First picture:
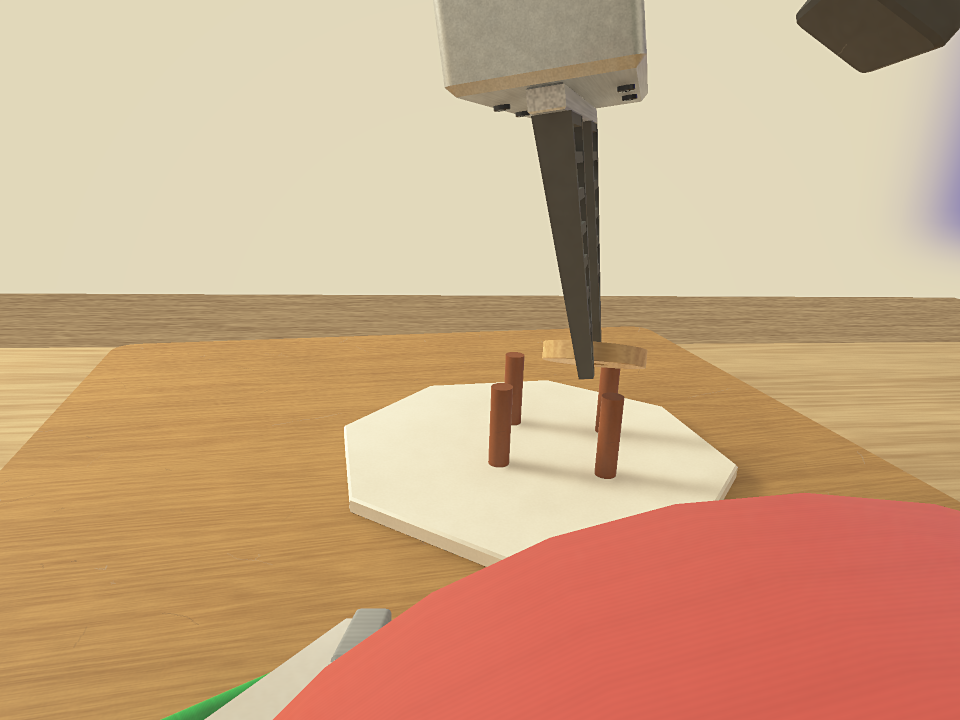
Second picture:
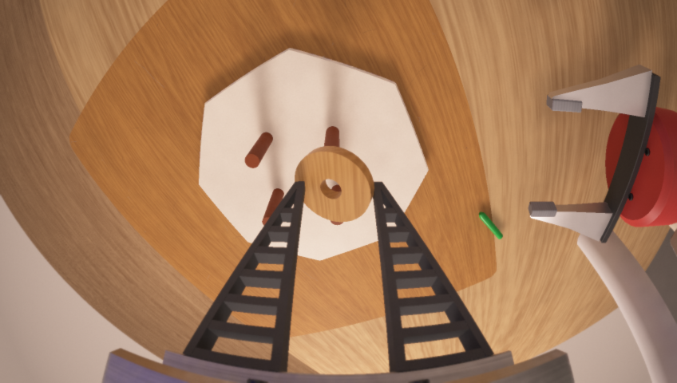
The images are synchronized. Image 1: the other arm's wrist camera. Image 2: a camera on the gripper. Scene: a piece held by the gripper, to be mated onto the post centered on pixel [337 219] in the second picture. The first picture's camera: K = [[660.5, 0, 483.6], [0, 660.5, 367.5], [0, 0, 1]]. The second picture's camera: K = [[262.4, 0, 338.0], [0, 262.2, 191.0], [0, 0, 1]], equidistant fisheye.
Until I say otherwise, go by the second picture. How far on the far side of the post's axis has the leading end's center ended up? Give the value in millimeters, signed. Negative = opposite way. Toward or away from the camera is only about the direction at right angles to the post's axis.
-31.6

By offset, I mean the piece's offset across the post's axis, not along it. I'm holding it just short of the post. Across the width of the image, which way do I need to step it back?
To the right.

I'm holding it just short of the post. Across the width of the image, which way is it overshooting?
To the left.

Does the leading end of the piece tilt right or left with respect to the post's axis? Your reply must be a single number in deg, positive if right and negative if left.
21

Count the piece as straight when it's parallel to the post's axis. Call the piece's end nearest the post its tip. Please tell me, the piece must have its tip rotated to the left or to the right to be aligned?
To the left.
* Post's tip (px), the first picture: (502, 386)
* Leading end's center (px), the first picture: (593, 363)
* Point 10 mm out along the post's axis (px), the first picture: (503, 360)
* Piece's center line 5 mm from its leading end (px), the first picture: (594, 349)
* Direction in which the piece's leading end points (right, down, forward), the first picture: [-0.10, 0.99, -0.04]
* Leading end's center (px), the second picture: (335, 182)
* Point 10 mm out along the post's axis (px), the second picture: (337, 231)
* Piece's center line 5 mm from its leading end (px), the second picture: (331, 188)
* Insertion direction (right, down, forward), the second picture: [0.00, -0.55, 0.84]
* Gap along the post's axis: 12.0 mm
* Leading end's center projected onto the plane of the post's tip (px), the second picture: (336, 169)
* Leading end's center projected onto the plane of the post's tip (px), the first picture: (590, 396)

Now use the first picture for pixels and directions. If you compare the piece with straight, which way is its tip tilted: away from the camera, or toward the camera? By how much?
Toward the camera, 21 degrees
